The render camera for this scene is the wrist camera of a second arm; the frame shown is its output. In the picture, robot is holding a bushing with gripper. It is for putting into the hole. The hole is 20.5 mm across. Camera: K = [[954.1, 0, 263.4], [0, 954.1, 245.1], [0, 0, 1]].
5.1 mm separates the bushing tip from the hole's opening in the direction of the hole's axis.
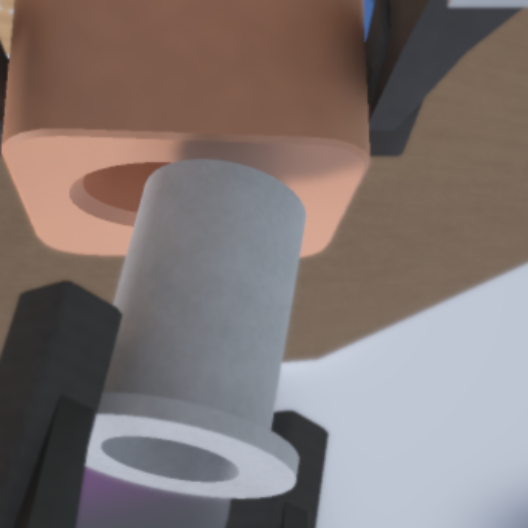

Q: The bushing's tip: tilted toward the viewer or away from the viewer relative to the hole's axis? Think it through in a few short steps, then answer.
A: If it were straight, the bushing would be seen about 70° from end-on
It's seen about 60° from end-on
Its tail end leans 70 - 60 = 10° toward the viewer, so its tip points away from the viewer
So: Away
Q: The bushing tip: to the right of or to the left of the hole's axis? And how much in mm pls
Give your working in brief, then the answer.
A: Tip at [225, 206], hole at [166, 199]
Gap along the axis ≈ 5.1 mm
Pushed straight in, it lands at [225, 163]
Its miss has a component of 57.9 px to the right
Scale that way ≈ 8.54 px/mm
Offset = 57.9 / 8.54 = 6.8 mm
So: Right, 6.8 mm
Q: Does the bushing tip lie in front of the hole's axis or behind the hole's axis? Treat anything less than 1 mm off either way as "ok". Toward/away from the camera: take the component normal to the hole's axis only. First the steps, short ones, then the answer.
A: Tip at [225, 206], hole at [166, 199]
Gap along the axis ≈ 5.1 mm
Pushed straight in, it lands at [225, 163]
Its miss has a component of 37.2 px toward the viewer
Scale that way ≈ 3.12 px/mm
Offset = 37.2 / 3.12 = 11.9 mm
So: In front
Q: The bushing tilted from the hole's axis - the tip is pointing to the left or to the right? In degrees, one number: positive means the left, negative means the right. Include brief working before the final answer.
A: Tip at [225, 206]
20 mm back along its center line: [188, 375]
If it were straight, that would be at [223, 387]
The difference has a component of 35.5 px to the left
At about 9.83 px/mm, that's 35.5 / 9.83 = 3.6 mm
Its tail end leans asin(3.6 / 20) = 10° that way, so its tip points to the right
So: -10
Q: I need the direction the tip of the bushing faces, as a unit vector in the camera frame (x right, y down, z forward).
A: [0.16, -0.86, 0.47]
